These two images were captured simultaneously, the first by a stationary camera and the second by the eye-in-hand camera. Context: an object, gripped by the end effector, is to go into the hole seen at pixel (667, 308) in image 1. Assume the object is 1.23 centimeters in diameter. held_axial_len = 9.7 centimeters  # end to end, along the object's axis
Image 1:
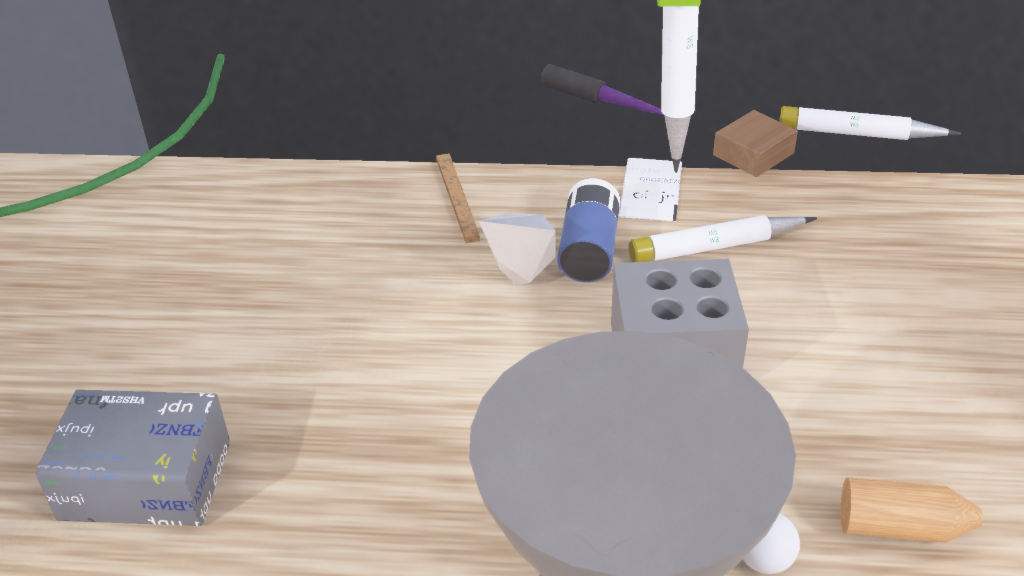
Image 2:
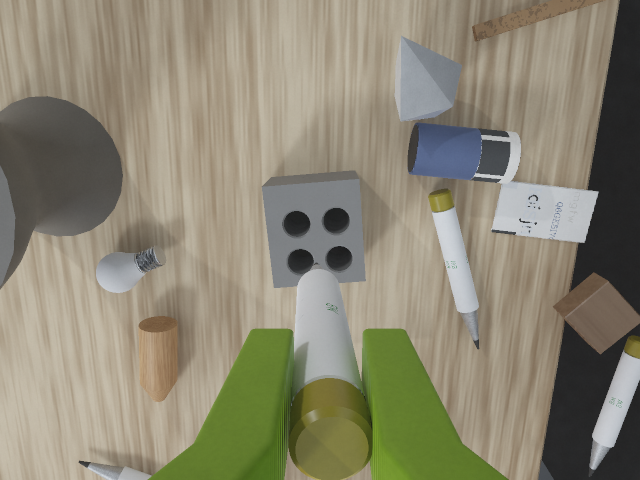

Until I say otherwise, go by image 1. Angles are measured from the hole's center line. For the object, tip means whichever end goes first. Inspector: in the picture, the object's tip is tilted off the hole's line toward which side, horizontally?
Right
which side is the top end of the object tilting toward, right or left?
left
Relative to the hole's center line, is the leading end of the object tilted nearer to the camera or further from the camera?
Nearer
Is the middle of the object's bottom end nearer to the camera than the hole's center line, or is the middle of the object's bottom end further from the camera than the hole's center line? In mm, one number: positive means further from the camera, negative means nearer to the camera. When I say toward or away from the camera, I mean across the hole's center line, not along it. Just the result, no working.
10.7
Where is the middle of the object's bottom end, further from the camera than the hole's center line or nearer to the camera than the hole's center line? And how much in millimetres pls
Further, 10.7 mm
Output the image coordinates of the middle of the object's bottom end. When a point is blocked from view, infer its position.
[676, 171]
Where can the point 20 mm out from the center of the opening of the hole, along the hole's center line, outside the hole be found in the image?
[670, 271]
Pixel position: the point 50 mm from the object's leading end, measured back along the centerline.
[679, 54]
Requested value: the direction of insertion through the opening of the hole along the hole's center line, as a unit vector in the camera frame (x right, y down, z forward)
[0.02, 0.76, 0.65]
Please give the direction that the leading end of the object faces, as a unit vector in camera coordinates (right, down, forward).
[0.06, 0.79, 0.61]
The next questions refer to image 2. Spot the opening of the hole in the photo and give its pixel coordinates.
[296, 224]
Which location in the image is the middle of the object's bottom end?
[316, 264]
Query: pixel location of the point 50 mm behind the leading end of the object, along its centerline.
[321, 320]
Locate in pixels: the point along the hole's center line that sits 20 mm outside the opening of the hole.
[293, 234]
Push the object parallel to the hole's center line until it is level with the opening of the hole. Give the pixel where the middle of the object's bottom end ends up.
[319, 224]
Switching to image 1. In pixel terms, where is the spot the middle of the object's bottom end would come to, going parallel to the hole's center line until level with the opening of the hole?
[665, 291]
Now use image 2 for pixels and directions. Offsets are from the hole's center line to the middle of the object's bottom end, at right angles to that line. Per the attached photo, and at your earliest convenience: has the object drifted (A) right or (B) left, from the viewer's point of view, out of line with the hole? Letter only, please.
A
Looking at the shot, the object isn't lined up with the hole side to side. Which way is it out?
Right
